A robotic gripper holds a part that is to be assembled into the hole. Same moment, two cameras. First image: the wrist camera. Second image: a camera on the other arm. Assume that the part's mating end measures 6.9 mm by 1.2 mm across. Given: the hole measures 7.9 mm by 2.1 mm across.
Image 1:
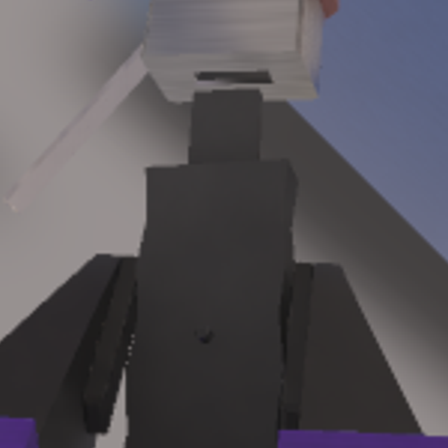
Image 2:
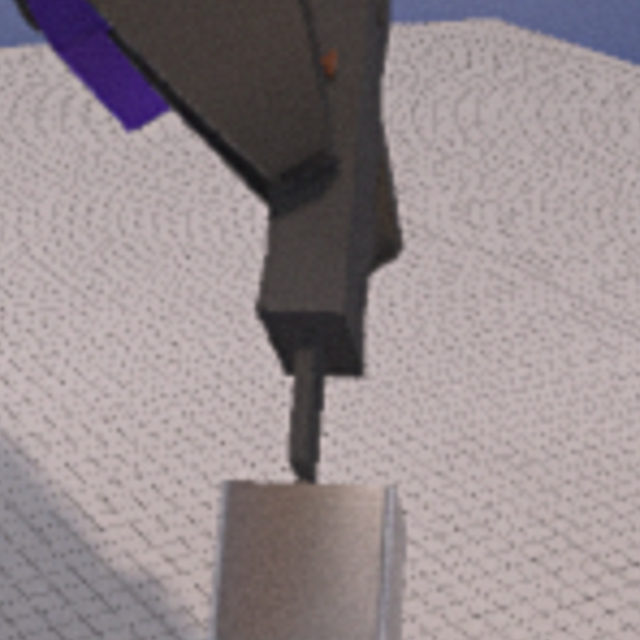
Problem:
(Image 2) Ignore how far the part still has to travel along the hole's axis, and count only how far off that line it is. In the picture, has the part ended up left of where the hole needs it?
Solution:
Yes
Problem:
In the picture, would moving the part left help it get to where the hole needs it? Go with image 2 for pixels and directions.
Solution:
No
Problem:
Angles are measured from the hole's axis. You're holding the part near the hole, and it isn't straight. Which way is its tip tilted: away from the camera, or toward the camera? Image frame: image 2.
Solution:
toward
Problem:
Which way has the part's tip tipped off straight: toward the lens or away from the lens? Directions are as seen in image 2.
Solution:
Toward the lens, by 3.4°.
